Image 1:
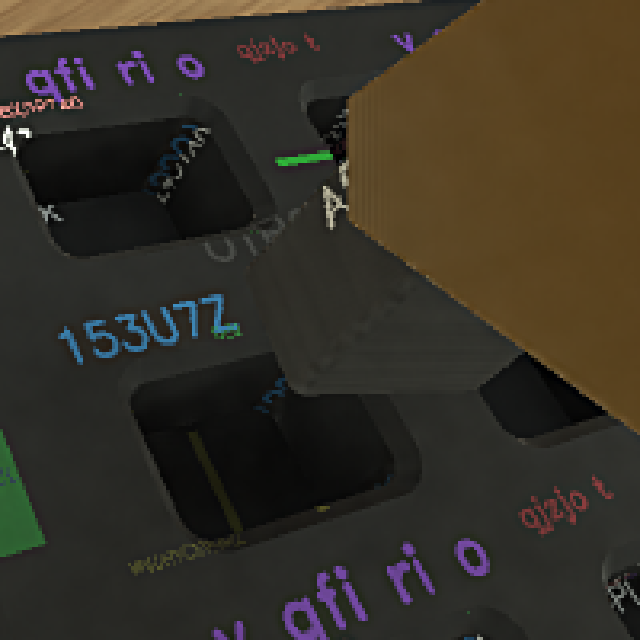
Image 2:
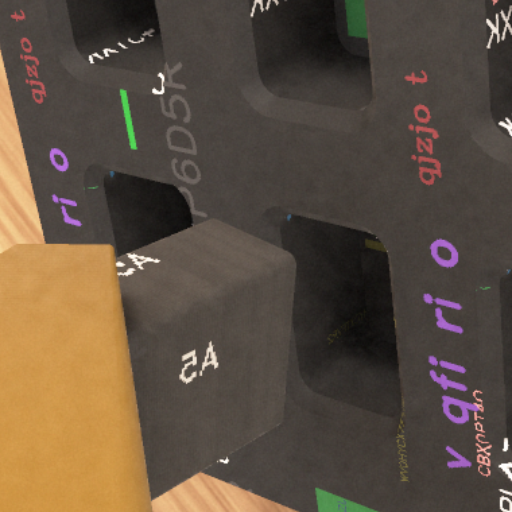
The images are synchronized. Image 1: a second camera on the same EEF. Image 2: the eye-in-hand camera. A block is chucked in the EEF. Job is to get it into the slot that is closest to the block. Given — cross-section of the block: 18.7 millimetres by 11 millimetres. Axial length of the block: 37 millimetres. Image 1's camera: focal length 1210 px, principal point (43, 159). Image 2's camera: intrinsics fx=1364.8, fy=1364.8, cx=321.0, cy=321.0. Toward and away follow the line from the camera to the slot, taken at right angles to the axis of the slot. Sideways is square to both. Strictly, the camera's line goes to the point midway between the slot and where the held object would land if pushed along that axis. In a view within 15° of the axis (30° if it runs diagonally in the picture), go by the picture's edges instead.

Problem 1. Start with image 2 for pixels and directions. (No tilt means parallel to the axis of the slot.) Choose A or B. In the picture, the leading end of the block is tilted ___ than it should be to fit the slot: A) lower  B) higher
A
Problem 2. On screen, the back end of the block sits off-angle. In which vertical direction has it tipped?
Up
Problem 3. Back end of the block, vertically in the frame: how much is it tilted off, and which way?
5.6°, up
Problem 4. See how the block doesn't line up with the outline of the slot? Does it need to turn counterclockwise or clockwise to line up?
counterclockwise
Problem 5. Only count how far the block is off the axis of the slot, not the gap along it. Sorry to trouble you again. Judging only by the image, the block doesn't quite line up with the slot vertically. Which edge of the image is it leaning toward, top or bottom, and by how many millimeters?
Top, 5.0 mm
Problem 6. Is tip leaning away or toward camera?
away
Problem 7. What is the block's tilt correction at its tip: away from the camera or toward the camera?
The tip needs 4.1° toward the camera.
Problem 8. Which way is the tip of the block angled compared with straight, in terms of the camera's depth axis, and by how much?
Away from the camera, 4.1°
